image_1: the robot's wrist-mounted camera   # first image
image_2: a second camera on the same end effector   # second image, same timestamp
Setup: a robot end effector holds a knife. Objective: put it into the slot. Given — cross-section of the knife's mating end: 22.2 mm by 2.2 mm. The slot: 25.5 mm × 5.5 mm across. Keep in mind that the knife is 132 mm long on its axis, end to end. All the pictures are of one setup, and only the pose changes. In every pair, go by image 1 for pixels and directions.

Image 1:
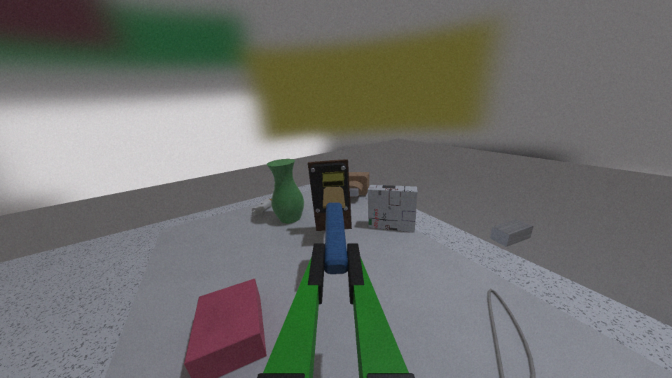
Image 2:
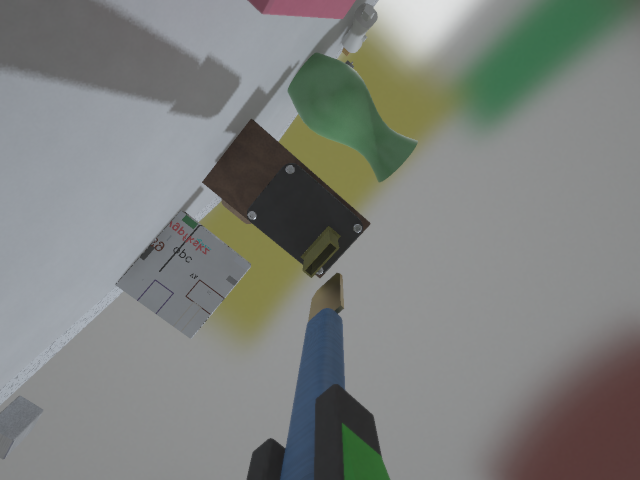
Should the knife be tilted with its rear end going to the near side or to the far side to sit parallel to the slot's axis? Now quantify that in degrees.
Near side, 2°
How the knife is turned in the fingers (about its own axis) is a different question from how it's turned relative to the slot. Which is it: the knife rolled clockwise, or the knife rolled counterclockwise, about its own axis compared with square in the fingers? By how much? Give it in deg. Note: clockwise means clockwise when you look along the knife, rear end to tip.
0°
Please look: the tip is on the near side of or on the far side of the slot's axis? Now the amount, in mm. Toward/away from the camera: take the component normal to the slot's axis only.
Near side, 6.1 mm
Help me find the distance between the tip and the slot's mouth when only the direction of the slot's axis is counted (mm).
28.4 mm

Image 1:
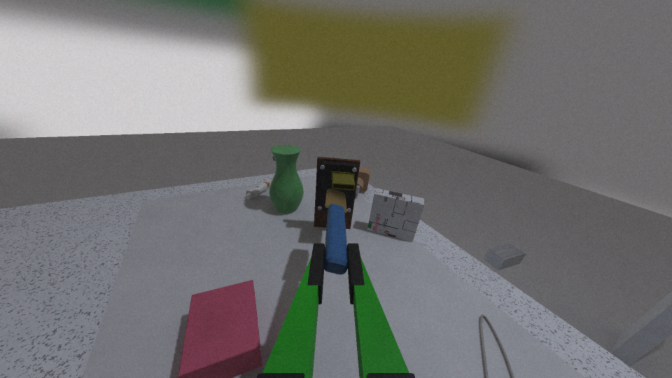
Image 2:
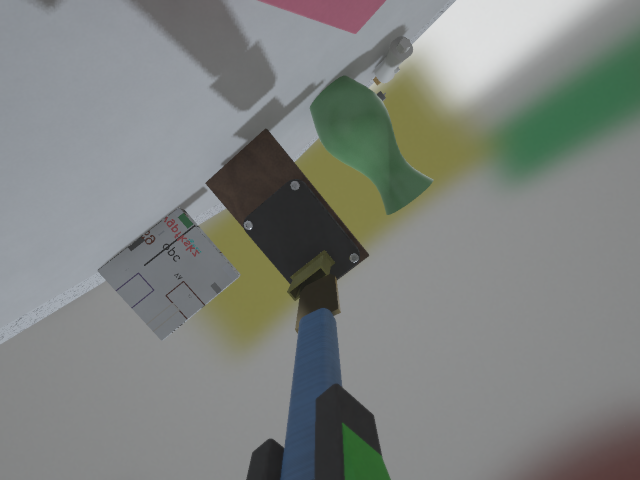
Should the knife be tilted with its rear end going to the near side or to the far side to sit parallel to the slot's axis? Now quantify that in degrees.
Far side, 6°
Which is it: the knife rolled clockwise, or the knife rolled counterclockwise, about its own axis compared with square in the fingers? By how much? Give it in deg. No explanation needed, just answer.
Clockwise, 17°
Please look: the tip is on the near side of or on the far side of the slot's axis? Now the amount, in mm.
Near side, 1.5 mm
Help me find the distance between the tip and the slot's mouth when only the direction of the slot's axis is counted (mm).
12.2 mm

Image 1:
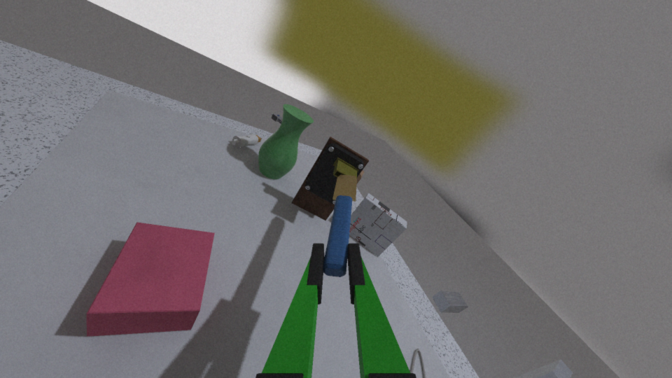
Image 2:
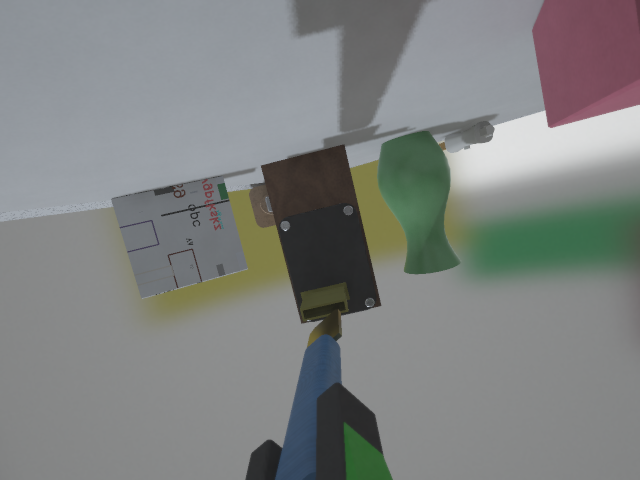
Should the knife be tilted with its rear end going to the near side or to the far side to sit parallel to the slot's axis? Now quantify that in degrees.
Near side, 3°
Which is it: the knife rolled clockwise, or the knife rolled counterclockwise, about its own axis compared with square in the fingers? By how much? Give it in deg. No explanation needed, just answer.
Clockwise, 1°
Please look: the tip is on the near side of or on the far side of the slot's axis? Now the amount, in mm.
Near side, 4.3 mm
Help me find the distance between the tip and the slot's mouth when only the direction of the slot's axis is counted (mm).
1.5 mm

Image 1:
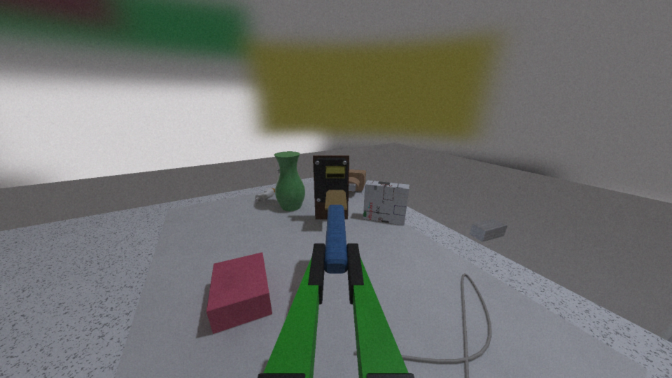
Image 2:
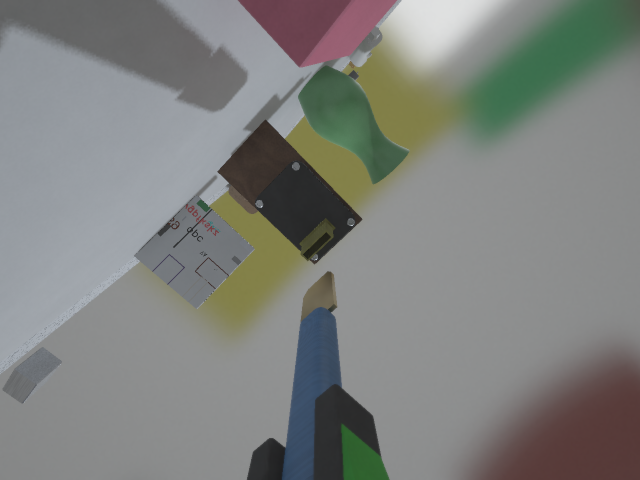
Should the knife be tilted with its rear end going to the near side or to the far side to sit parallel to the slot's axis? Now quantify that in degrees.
0°
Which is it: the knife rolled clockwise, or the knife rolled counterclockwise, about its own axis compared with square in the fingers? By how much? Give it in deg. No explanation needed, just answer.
0°
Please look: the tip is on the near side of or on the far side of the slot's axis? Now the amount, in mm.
Near side, 3.2 mm
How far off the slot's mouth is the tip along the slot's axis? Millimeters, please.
Hard to tell from this far: about 48 to 81 mm. A closer look would settle it.
